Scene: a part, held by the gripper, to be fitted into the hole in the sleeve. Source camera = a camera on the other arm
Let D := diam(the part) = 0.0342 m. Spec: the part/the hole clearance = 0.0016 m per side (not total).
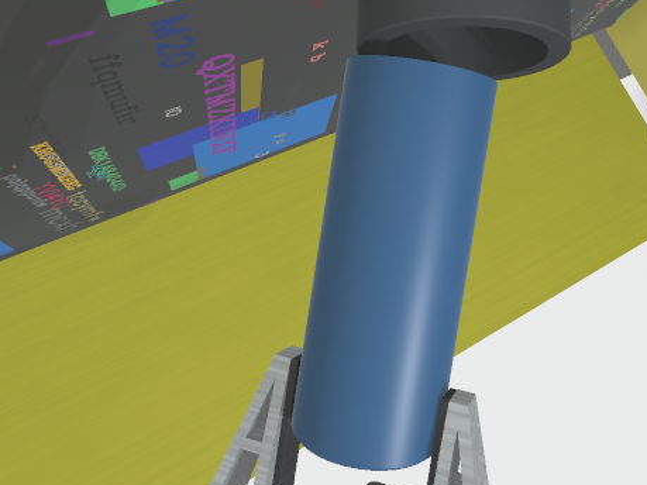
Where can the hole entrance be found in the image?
[463, 55]
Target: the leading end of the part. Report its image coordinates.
[422, 73]
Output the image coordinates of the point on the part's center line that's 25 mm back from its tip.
[405, 182]
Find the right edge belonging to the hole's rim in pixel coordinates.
[547, 55]
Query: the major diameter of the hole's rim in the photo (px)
169
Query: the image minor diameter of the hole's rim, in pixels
52
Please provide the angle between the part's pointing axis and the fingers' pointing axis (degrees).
0
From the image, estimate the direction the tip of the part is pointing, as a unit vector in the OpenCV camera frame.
[0.16, -0.99, -0.03]
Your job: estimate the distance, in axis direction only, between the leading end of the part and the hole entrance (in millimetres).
3.5
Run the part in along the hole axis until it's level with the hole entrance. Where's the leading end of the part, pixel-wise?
[422, 58]
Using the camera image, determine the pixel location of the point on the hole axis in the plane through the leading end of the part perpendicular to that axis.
[463, 71]
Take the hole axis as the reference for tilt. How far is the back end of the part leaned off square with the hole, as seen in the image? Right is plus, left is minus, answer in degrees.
-9°
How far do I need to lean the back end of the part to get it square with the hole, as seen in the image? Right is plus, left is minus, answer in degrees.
9°
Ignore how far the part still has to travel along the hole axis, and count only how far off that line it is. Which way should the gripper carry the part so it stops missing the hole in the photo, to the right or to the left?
It should carry it to the right.
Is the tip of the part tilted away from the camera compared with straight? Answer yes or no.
no
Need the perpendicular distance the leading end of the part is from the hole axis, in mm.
9.2
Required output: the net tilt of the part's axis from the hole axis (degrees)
11
